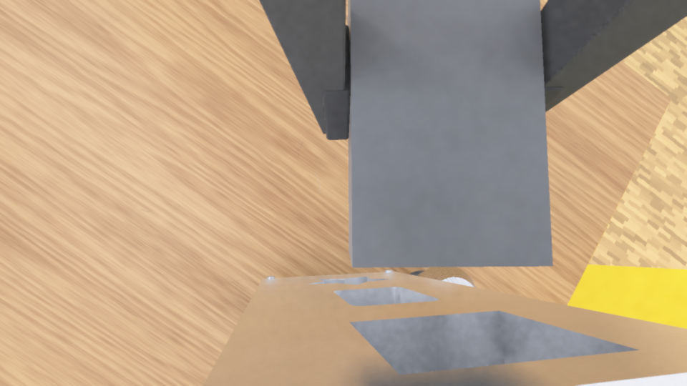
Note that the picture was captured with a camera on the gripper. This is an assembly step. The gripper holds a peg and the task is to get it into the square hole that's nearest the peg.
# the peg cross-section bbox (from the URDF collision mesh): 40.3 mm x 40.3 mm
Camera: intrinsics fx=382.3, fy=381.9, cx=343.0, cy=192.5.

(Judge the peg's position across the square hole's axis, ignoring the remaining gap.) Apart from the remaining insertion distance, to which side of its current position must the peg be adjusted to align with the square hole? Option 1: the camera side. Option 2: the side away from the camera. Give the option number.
1

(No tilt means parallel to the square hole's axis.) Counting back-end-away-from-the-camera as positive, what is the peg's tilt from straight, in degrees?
-3 degrees

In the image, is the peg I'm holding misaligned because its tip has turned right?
No

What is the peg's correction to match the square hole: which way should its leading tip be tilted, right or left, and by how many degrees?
Right, 3 degrees

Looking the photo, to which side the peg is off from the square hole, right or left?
Left
